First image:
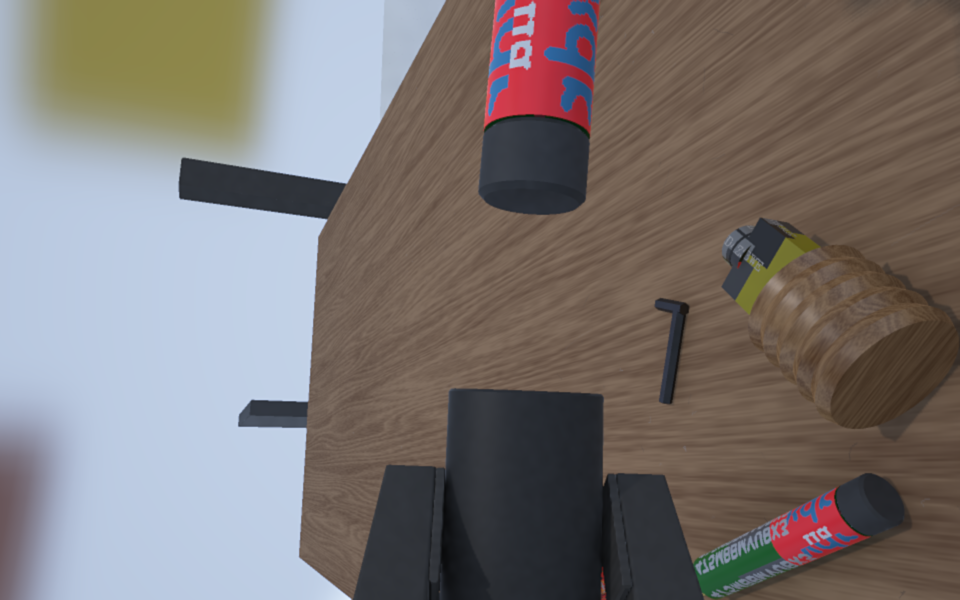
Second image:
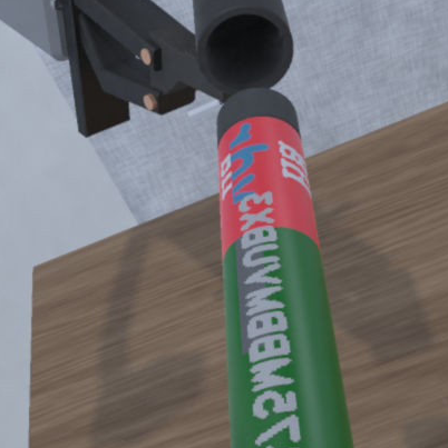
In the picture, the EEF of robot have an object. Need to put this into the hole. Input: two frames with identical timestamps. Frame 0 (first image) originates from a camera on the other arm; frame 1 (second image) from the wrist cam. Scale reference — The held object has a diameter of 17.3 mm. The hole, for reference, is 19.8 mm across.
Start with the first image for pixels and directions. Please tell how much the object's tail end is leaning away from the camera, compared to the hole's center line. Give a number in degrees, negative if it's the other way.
-1
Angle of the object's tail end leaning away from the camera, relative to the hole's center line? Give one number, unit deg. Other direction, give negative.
-1
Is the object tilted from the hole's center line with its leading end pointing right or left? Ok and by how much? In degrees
3° left
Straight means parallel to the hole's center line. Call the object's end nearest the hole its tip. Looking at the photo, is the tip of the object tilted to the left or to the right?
To the left.
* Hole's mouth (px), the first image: (525, 391)
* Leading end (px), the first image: (531, 202)
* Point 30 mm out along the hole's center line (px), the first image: (531, 203)
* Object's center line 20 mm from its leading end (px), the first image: (540, 84)
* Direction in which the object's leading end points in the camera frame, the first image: [-0.09, 0.99, -0.12]
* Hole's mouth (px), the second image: (245, 53)
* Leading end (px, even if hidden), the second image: (256, 120)
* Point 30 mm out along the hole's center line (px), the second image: (257, 120)
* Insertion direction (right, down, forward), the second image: [-0.08, -0.70, 0.71]
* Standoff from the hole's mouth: 30.1 mm
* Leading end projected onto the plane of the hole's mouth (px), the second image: (245, 53)
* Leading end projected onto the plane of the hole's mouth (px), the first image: (525, 391)
